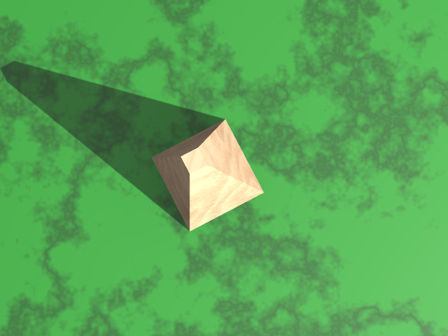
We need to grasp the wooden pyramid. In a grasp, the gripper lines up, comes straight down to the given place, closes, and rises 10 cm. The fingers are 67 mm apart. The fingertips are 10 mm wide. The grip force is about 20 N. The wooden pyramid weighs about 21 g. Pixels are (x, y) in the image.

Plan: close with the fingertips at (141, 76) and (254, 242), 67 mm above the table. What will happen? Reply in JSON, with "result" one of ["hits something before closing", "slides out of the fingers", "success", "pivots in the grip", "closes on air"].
{"result": "closes on air"}
